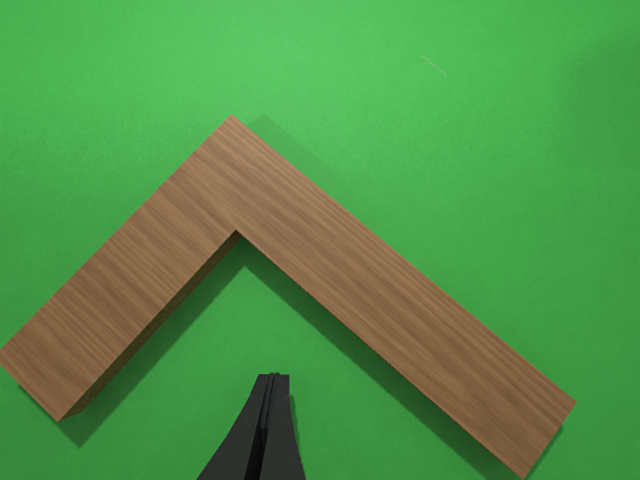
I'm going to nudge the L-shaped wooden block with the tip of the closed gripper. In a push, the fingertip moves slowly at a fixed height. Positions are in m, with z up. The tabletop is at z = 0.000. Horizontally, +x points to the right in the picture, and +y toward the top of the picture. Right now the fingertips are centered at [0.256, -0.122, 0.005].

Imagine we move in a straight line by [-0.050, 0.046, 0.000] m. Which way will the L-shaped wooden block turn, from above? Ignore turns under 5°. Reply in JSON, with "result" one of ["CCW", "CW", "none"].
{"result": "CW"}

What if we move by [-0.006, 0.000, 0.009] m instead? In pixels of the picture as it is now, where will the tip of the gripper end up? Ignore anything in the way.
[247, 397]
